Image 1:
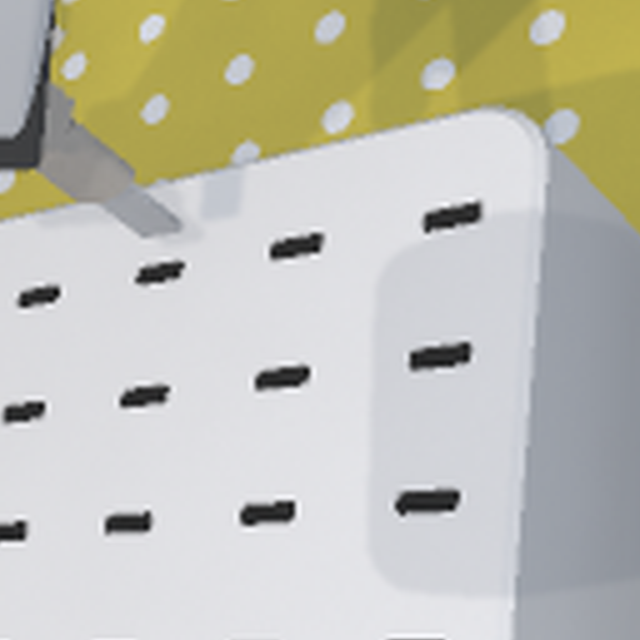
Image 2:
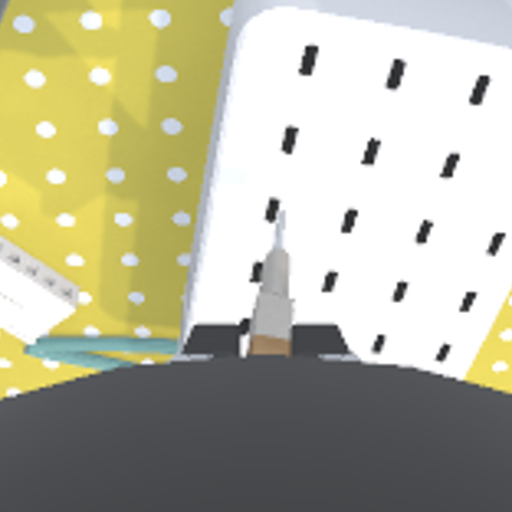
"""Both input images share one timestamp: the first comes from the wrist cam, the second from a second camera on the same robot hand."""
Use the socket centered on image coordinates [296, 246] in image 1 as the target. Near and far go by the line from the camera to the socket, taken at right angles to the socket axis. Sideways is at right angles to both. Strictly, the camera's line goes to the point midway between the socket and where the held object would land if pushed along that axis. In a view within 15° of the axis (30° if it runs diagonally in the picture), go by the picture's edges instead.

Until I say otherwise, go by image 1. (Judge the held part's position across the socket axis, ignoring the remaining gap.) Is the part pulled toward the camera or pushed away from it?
pushed

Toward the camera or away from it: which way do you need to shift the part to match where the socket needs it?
Toward

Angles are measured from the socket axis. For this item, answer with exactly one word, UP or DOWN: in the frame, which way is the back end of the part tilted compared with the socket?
UP

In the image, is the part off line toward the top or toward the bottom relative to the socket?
Toward the bottom
